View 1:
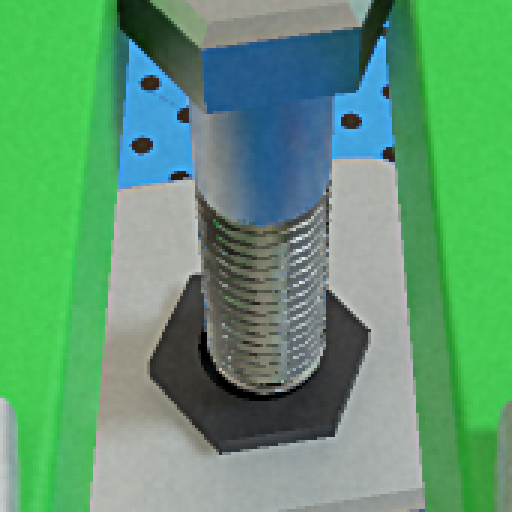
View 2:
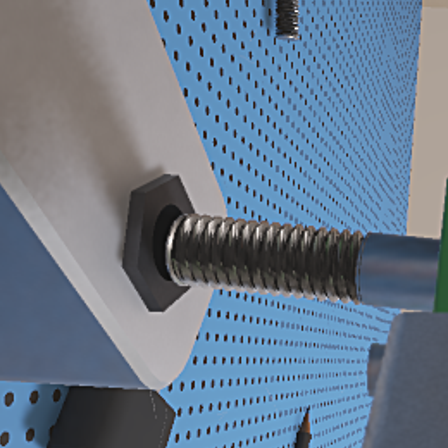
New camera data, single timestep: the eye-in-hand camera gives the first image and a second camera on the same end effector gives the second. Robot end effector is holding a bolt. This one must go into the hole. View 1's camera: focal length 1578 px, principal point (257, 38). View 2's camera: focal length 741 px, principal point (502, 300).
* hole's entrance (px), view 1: (260, 346)
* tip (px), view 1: (265, 341)
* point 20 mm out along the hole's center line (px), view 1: (259, 225)
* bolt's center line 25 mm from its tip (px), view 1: (263, 202)
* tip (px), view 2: (183, 249)
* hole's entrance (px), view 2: (171, 242)
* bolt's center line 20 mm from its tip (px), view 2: (303, 261)
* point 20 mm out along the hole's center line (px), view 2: (294, 249)
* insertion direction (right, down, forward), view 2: [-1.00, -0.06, 0.01]
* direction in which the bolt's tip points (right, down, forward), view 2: [-0.99, -0.11, 0.08]
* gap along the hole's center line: 2.1 mm
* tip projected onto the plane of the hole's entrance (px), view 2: (170, 248)
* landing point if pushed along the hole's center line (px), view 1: (266, 353)
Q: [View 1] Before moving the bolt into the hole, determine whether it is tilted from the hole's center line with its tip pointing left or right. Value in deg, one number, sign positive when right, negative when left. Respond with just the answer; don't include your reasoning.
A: +1
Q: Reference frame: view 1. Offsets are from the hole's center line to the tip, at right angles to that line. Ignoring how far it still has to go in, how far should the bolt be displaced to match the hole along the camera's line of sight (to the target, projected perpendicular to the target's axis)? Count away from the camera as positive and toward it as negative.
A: +0.7 mm
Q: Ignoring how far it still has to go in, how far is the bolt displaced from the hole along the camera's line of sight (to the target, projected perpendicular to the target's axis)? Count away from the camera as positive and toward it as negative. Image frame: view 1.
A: -0.7 mm
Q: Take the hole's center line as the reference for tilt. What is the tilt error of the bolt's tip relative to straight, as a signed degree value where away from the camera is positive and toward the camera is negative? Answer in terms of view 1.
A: +5°
